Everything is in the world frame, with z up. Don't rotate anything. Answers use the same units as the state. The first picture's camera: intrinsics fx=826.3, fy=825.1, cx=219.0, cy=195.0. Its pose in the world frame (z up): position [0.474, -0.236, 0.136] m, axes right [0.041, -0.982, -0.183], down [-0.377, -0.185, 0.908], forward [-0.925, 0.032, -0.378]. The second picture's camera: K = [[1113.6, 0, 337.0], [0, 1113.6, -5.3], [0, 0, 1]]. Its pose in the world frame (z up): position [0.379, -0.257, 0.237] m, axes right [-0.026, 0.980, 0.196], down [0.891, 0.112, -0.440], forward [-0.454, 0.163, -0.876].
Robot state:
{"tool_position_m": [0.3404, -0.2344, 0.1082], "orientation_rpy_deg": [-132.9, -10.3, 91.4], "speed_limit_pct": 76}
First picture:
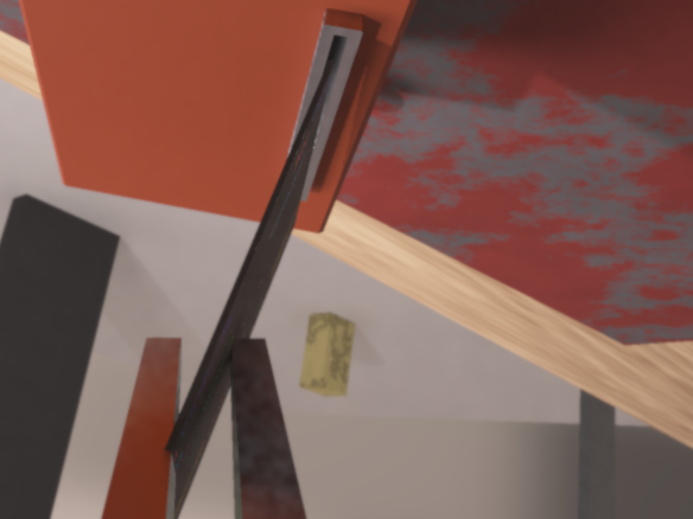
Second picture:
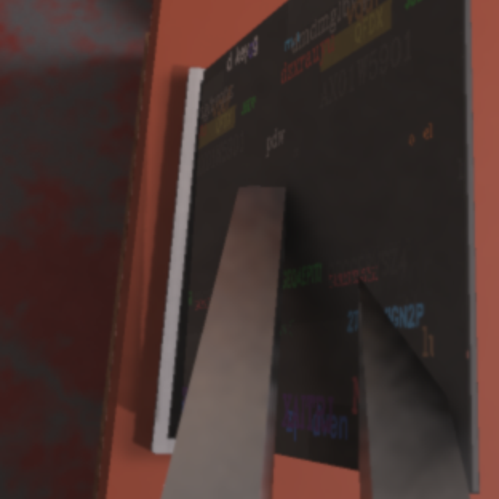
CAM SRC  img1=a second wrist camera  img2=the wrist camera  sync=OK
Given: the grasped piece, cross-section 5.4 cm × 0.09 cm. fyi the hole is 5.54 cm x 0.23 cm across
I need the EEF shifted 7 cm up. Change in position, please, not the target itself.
[0.0000, 0.0000, 0.0700]

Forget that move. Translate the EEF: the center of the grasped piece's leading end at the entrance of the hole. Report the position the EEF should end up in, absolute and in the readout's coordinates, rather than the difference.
[0.3399, -0.2344, 0.1024]
